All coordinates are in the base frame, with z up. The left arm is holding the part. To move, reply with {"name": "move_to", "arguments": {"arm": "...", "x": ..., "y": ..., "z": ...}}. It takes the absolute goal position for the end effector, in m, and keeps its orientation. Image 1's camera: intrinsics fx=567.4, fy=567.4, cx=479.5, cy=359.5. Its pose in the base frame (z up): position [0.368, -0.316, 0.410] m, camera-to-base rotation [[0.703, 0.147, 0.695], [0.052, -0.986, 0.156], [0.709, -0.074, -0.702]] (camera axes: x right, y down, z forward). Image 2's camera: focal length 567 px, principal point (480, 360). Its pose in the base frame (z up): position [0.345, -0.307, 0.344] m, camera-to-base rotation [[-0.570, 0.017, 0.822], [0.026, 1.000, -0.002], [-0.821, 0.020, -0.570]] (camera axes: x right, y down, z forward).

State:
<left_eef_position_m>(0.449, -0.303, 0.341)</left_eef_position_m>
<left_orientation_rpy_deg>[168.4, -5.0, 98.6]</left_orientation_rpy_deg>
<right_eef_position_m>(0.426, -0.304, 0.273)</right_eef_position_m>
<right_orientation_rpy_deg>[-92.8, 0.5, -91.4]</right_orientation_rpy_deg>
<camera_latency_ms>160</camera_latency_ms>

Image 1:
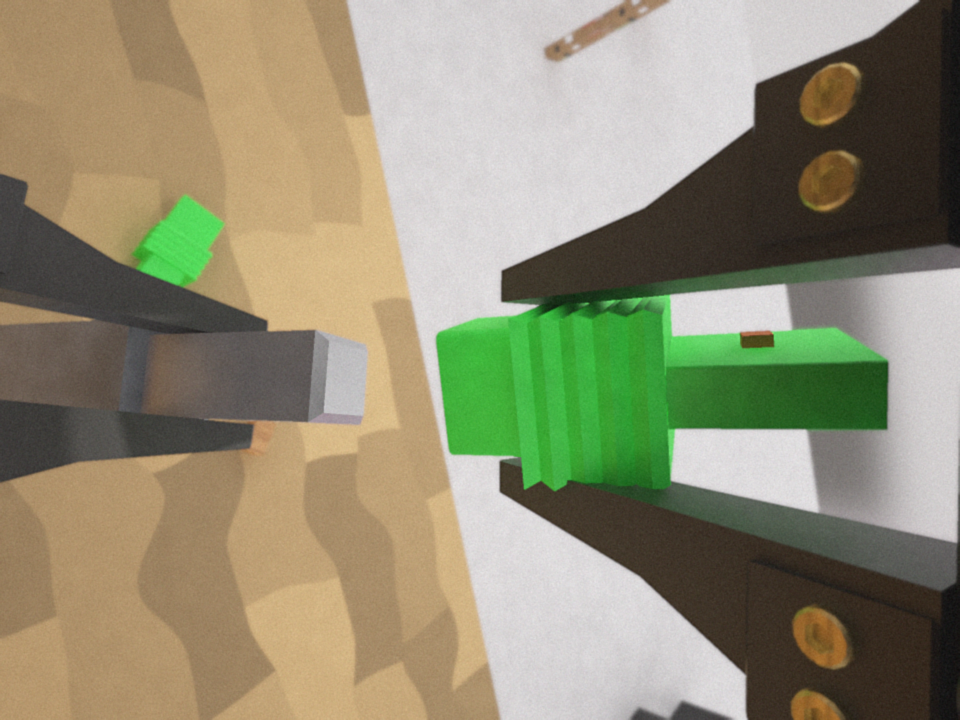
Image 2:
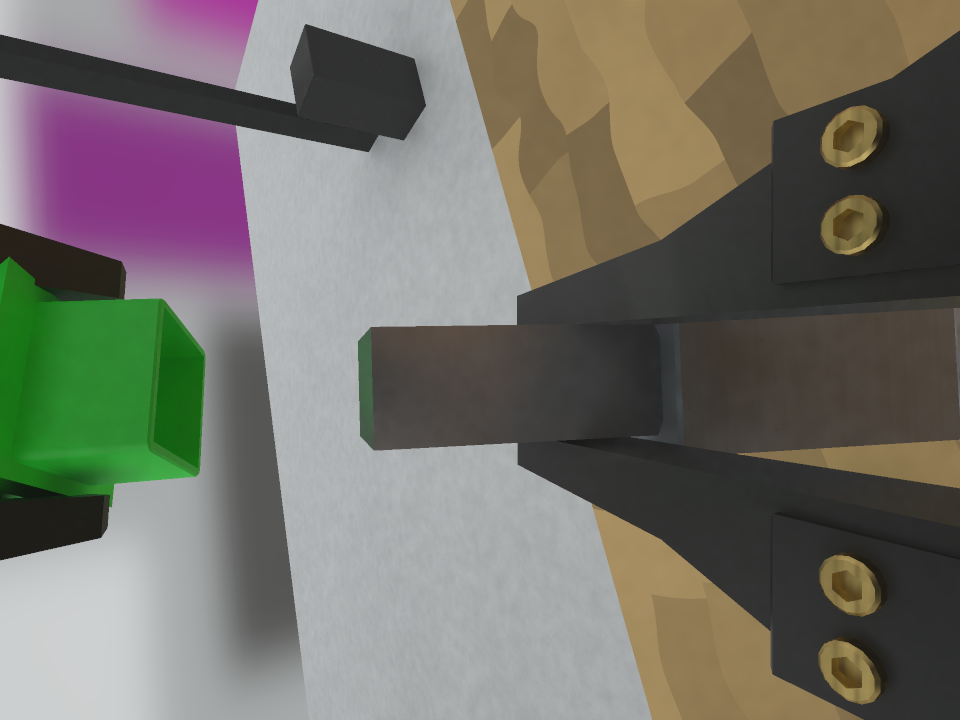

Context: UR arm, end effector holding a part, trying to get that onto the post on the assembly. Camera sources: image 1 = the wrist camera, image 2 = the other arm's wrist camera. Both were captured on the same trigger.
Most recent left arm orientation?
[168.4, -5.0, 98.6]
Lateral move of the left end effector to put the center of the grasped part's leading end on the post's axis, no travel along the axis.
{"name": "move_to", "arguments": {"arm": "left", "x": 0.449, "y": -0.303, "z": 0.341}}
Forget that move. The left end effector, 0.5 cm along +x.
{"name": "move_to", "arguments": {"arm": "left", "x": 0.454, "y": -0.303, "z": 0.341}}
